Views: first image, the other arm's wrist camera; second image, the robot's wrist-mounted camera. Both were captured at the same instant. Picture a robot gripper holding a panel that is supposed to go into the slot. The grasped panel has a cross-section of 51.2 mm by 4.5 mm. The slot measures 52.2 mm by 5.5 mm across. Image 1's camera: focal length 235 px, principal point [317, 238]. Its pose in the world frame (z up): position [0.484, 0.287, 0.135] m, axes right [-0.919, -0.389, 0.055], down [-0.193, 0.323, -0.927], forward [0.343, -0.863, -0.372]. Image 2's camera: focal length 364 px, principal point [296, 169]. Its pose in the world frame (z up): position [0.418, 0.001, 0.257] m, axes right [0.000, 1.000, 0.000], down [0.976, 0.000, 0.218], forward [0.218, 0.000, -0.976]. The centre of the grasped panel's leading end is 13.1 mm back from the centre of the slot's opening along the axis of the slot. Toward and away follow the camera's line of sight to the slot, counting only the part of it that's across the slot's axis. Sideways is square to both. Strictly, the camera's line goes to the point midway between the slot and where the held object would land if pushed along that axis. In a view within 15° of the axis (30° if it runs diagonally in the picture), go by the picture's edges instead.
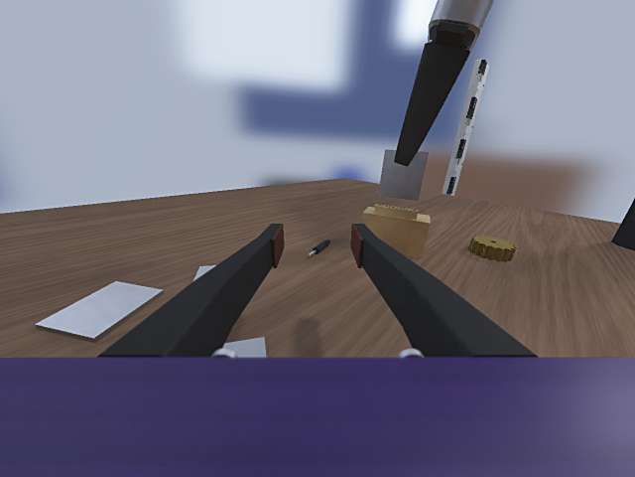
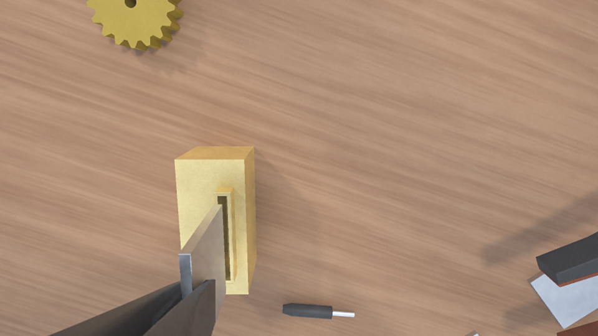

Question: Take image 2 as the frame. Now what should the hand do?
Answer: It's lined up and straight, so slide it straight in.

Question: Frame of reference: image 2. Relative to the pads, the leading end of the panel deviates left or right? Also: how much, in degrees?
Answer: 0°
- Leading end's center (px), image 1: [397, 198]
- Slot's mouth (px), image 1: [396, 207]
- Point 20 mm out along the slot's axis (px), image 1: [398, 192]
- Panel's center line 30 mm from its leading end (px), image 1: [401, 174]
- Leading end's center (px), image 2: [220, 249]
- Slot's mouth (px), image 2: [224, 239]
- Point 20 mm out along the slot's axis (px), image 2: [216, 254]
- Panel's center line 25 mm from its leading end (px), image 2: [209, 272]
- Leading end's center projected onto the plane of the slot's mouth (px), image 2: [224, 239]
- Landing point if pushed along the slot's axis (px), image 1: [395, 207]
